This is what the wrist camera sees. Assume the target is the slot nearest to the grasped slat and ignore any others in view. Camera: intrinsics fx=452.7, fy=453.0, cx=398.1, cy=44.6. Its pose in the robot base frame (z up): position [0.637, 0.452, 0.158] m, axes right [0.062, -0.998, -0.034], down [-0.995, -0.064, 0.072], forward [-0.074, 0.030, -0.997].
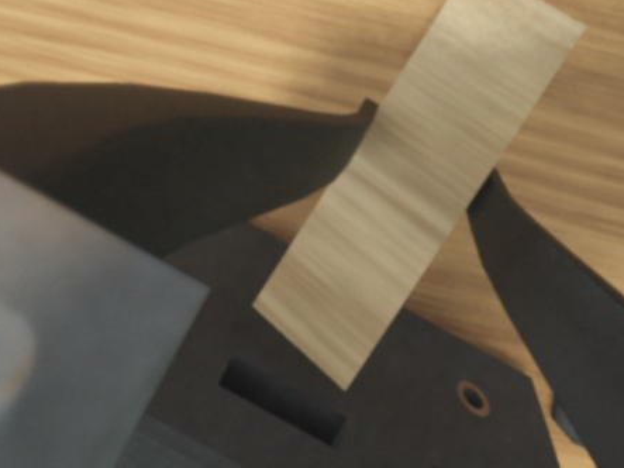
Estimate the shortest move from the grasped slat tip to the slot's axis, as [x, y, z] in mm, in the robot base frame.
[-1.0, -2.0, 7.7]

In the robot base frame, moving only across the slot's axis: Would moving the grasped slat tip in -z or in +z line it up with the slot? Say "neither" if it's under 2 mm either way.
+z

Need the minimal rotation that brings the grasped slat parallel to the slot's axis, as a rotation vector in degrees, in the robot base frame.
[-1, -1, 4]

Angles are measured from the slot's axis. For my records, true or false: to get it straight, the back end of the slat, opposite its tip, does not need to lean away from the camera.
True

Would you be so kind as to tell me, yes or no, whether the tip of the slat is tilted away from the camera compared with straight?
No

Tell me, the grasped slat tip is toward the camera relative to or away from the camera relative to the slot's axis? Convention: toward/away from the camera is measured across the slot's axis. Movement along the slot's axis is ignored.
away

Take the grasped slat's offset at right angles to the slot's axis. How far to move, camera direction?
7.3 mm toward the camera.

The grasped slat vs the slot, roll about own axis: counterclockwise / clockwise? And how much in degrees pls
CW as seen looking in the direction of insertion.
15° clockwise

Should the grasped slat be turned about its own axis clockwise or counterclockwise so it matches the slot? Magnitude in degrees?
15° counterclockwise

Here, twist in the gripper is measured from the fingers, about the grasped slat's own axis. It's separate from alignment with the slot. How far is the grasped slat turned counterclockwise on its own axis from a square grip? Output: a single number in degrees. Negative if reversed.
-15

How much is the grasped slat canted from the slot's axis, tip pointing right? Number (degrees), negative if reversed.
-3
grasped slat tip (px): (303, 339)
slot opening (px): (284, 401)
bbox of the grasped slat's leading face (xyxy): [251, 293, 354, 391]
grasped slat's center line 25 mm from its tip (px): (358, 254)
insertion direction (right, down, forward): [-0.48, 0.87, 0.08]
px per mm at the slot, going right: 4.5
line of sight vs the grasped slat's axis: 54°
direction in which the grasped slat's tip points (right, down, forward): [-0.54, 0.84, 0.05]
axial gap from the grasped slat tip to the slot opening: 9.0 mm
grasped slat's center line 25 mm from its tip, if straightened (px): (352, 252)
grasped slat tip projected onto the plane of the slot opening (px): (285, 370)
